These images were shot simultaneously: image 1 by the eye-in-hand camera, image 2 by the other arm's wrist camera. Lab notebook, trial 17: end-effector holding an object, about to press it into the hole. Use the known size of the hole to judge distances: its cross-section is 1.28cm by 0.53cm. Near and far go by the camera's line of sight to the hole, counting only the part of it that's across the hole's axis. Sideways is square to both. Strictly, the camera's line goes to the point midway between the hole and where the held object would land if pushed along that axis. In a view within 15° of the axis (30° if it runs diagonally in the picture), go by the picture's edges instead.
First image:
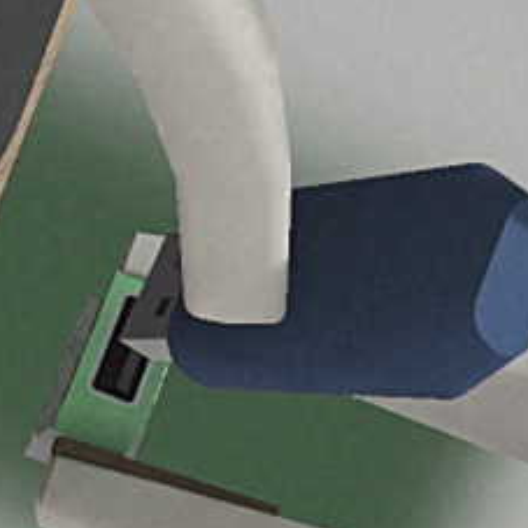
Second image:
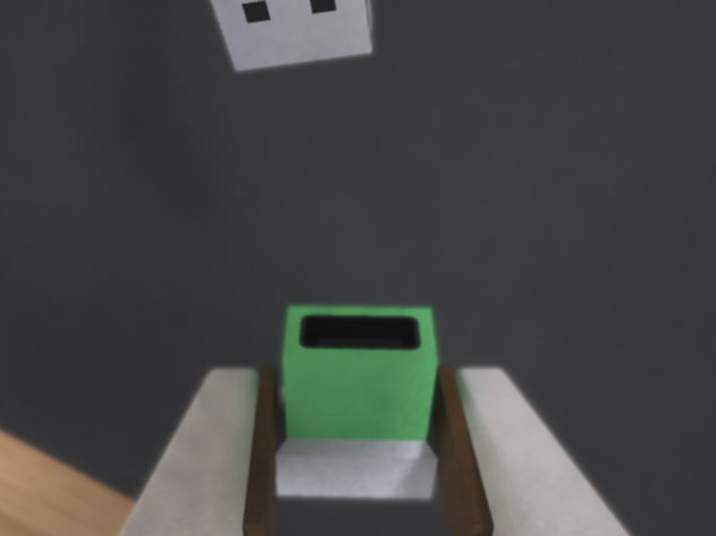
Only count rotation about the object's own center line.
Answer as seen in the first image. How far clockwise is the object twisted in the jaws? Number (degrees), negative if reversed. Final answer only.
28
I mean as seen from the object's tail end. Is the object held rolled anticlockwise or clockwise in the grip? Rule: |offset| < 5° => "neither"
clockwise
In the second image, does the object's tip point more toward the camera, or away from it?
away
